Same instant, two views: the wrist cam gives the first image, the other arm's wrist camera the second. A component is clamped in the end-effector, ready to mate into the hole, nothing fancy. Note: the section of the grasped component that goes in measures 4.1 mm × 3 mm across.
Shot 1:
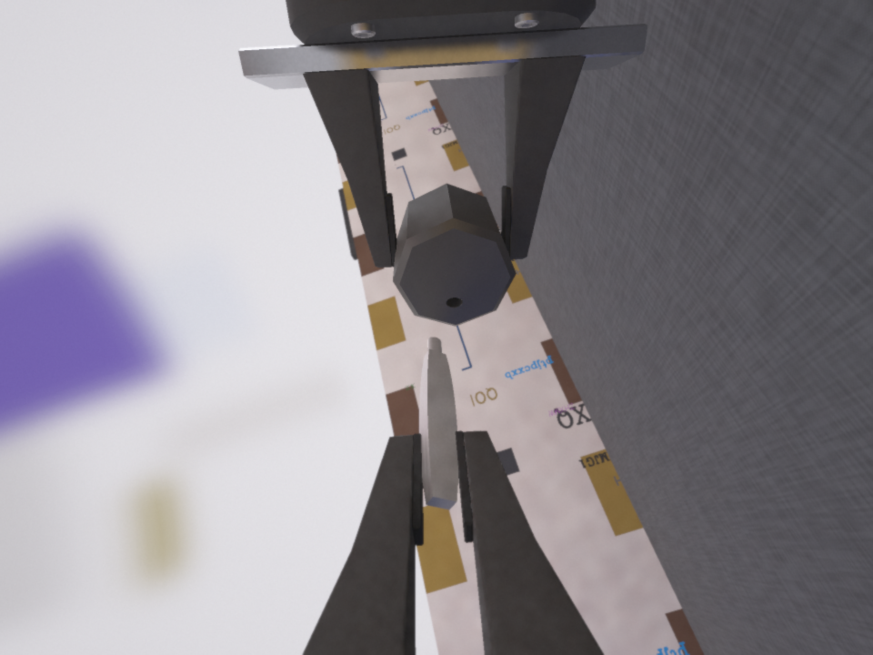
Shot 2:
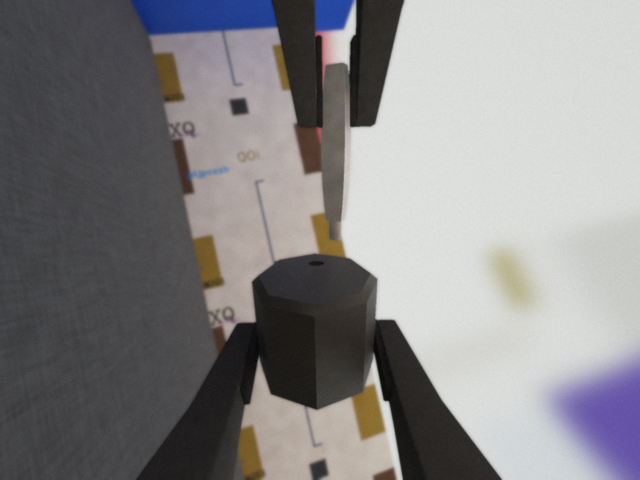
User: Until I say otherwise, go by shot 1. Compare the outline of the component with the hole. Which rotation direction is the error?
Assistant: Clockwise
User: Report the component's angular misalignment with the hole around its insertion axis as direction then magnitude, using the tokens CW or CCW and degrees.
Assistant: CW 28
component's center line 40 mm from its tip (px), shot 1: (439, 465)
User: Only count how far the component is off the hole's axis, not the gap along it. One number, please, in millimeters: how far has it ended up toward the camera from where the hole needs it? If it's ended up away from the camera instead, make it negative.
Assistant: -10 mm
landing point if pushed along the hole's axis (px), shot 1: (434, 332)
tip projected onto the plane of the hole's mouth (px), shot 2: (335, 250)
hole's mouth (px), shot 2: (315, 263)
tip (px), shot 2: (335, 239)
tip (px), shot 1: (434, 340)
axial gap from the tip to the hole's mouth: 4 mm
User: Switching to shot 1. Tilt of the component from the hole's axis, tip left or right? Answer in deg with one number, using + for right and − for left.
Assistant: 0
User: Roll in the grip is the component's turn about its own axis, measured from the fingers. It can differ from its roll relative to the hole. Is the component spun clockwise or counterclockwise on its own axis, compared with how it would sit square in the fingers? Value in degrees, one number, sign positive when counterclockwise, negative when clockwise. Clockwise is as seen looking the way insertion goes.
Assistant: -28
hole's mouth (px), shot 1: (454, 302)
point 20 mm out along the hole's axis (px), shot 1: (460, 350)
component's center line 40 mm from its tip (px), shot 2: (336, 98)
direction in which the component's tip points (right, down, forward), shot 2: [0.01, 0.95, 0.33]
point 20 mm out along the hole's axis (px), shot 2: (314, 193)
